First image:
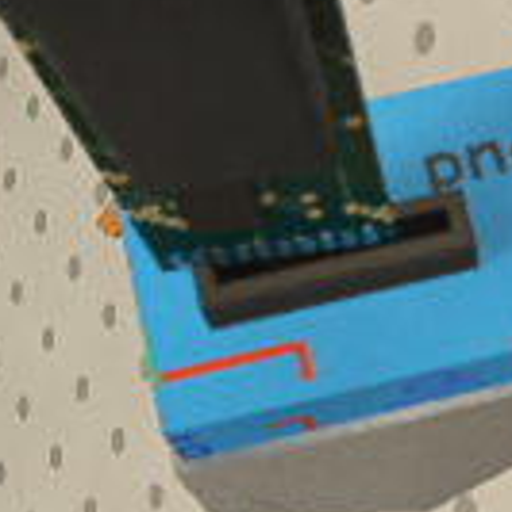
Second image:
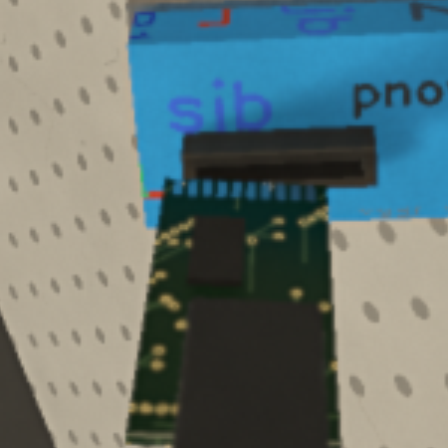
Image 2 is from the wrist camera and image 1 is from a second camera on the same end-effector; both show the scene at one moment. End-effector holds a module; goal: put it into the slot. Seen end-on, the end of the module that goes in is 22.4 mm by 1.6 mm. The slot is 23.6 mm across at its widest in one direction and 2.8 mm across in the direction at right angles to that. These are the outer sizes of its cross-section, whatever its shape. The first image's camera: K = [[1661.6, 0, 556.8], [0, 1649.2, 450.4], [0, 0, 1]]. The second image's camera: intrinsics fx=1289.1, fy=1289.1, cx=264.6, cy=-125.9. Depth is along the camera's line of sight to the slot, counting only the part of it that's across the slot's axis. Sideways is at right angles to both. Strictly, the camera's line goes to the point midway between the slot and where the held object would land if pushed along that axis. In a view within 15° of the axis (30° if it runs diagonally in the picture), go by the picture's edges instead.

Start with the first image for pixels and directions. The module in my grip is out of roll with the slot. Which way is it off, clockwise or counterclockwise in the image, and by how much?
Clockwise, by 6°.
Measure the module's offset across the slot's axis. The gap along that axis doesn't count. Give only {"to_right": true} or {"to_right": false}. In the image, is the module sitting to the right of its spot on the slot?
{"to_right": false}
